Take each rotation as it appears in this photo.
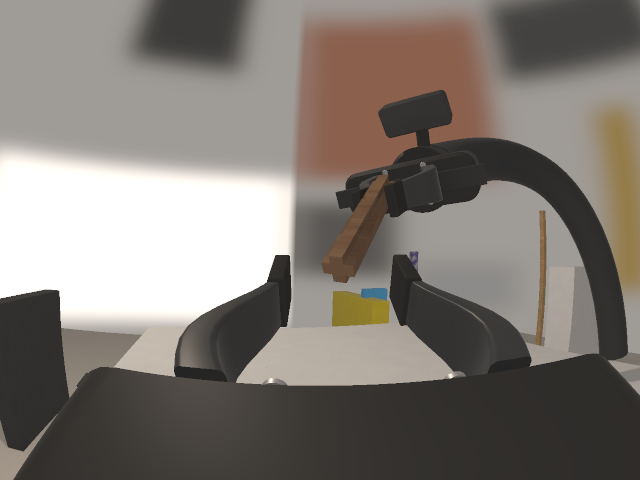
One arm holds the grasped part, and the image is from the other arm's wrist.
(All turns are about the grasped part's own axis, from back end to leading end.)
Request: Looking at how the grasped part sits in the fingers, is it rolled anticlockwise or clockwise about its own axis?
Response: clockwise
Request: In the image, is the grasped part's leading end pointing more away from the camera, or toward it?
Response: toward
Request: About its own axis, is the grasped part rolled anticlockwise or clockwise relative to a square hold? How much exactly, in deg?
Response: clockwise, 14°
